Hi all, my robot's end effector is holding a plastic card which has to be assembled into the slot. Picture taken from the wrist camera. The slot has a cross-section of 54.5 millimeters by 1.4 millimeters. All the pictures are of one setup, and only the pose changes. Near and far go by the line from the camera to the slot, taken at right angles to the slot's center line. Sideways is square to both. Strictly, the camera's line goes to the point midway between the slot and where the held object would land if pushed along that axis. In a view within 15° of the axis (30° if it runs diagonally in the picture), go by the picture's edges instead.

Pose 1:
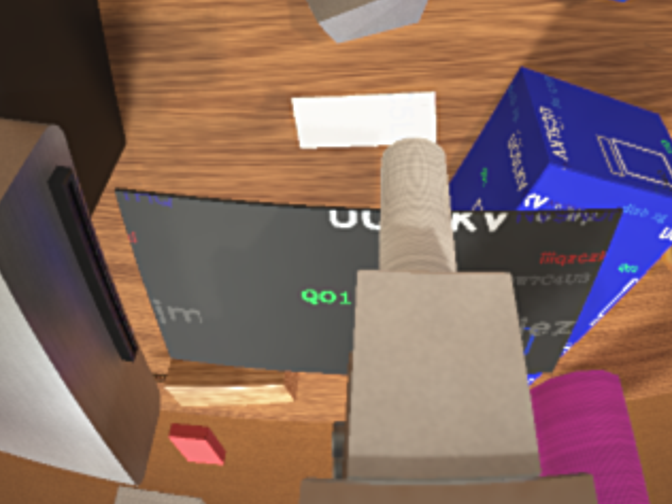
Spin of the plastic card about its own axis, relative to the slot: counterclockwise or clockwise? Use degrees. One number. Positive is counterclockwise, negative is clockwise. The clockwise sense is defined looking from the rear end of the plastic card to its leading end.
0
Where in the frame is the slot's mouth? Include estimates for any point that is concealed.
(106, 280)
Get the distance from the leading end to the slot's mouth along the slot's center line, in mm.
8.5 mm

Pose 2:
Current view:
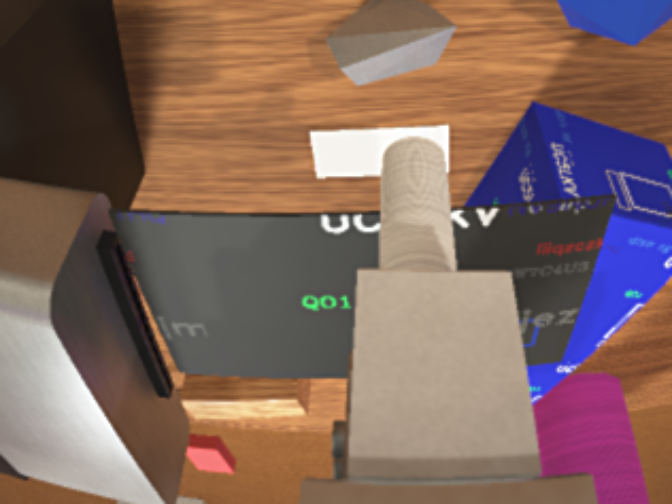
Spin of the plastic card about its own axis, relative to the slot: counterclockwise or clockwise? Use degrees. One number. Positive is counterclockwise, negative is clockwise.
0
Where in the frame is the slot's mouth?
(147, 328)
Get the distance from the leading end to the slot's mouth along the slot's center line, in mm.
2.6 mm

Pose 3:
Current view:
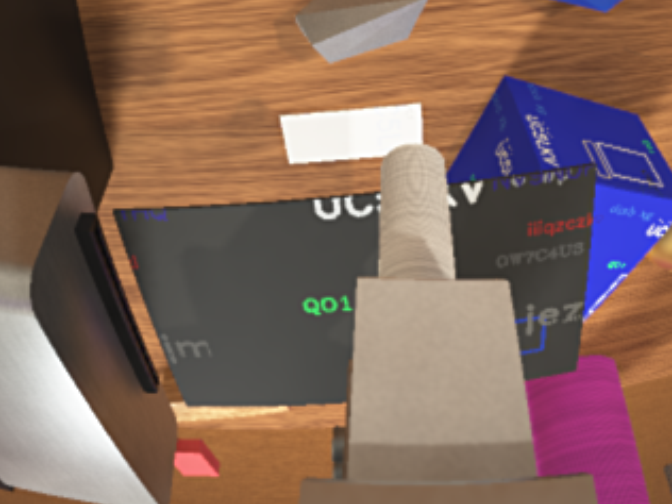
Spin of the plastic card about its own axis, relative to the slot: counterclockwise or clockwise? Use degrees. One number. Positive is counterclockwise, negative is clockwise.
-13
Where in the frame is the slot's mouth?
(130, 318)
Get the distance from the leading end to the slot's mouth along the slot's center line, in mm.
4.4 mm

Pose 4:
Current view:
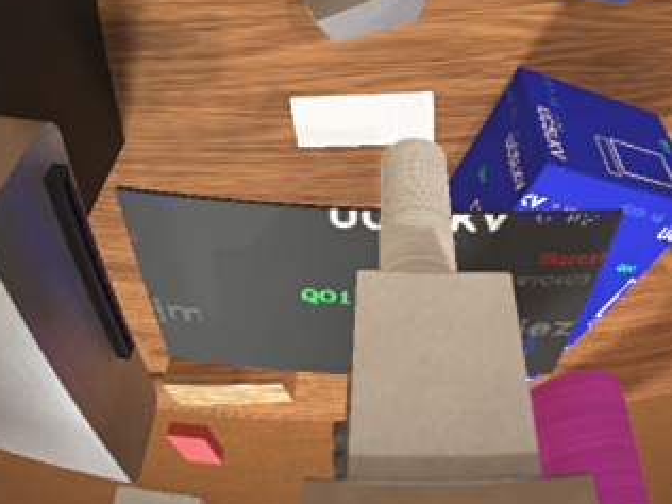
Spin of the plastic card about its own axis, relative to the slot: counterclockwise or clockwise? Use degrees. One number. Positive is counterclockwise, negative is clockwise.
0
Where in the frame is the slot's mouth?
(101, 278)
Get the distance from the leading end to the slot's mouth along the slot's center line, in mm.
9.4 mm

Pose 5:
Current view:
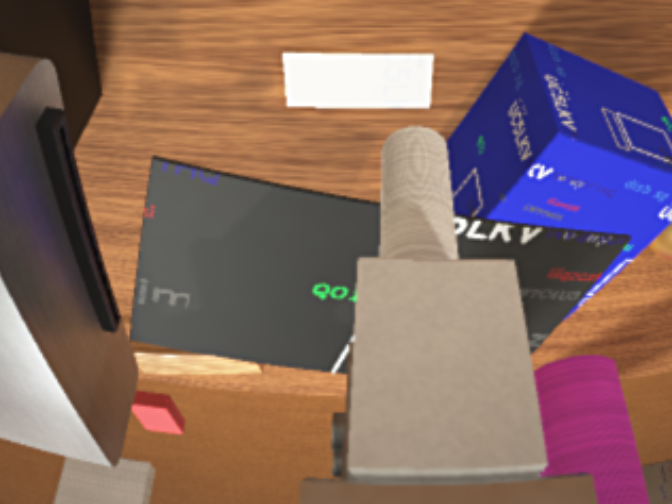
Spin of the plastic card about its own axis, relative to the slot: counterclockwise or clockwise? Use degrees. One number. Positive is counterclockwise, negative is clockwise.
-2
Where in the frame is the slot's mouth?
(92, 241)
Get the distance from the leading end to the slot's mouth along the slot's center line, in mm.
8.3 mm

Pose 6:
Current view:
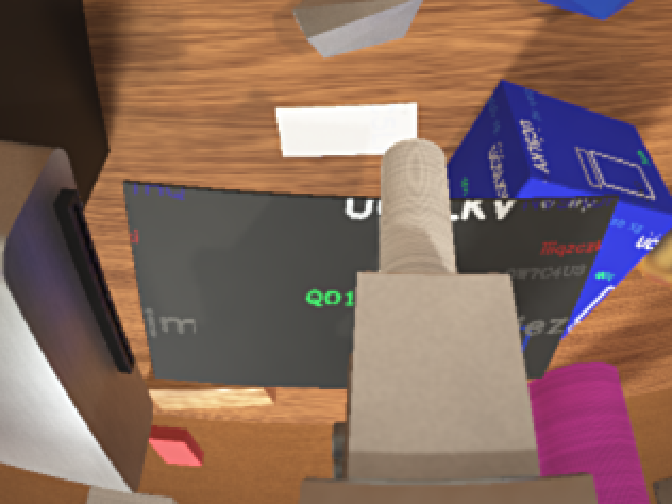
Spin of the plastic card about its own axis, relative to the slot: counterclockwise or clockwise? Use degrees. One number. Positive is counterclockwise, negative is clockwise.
-7
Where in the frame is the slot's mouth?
(106, 296)
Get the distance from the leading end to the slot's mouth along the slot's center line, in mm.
9.6 mm

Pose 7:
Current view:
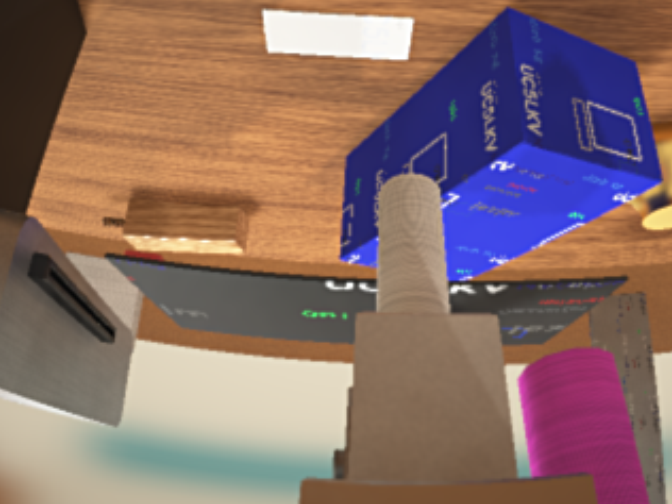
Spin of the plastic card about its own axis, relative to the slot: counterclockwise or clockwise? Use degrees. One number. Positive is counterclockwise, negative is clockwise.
1
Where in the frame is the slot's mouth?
(87, 308)
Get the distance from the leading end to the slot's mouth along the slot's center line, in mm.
13.2 mm

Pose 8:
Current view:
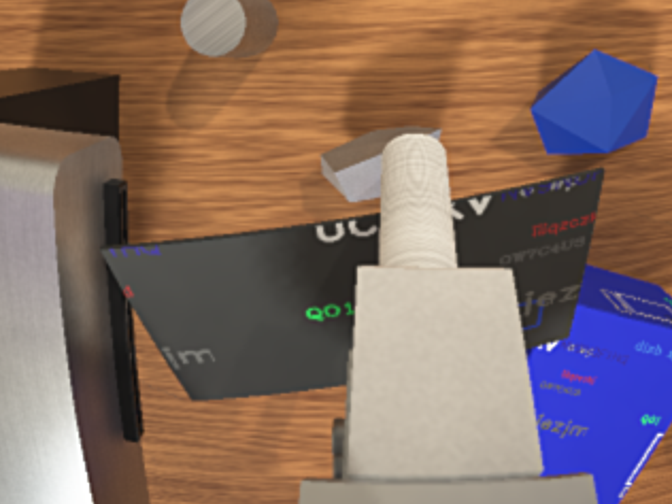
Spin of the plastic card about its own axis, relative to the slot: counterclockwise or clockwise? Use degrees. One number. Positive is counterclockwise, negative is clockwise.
30
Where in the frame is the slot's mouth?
(130, 322)
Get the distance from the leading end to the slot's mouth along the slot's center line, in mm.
4.2 mm
